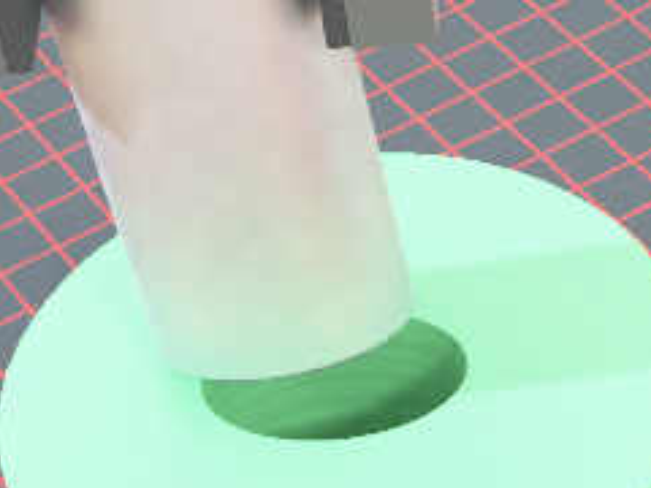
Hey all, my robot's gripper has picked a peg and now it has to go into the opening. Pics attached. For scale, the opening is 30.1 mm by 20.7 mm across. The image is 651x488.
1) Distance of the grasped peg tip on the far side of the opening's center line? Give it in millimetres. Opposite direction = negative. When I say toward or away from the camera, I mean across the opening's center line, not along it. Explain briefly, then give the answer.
Tip at (287, 331), opening at (333, 374)
Gap along the axis ≈ 3.0 mm
Pushed straight in, it lands at (291, 350)
Its miss has a component of 31.0 px away from the camera
Scale that way ≈ 6.11 px/mm
Offset = 31.0 / 6.11 = 5.1 mm
=> 5.1

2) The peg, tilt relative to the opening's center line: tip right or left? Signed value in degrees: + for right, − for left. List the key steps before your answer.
Tip at (287, 331)
30 mm back along its center line: (221, 100)
If it were straight, that would be at (248, 119)
The difference has a component of 23.5 px left
At about 9.59 px/mm, that's 23.5 / 9.59 = 2.5 mm
Its tail end leans asin(2.5 / 30) = 5° that way, so its tip points right
=> 5

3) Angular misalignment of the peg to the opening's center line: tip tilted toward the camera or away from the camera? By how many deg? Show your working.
If it were straight, the peg would be seen about 48° from end-on
It's seen about 57° from end-on
Its tail end leans 57 - 48 = 9° away from the camera, so its tip points toward the camera
=> Toward, 9 degrees

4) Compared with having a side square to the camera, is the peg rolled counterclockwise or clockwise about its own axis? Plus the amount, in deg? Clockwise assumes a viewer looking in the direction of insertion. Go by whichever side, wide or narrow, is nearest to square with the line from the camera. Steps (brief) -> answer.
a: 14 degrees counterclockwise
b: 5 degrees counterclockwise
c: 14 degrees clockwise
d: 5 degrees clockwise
Across its tip, its midline runs from (171, 348) to (405, 313)
Square to the camera, that would run from (171, 364) to (403, 297)
So it's rolled about 14° clockwise
=> c
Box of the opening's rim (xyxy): [200, 310, 466, 440]
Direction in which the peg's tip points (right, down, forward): [0.24, 0.73, 0.64]
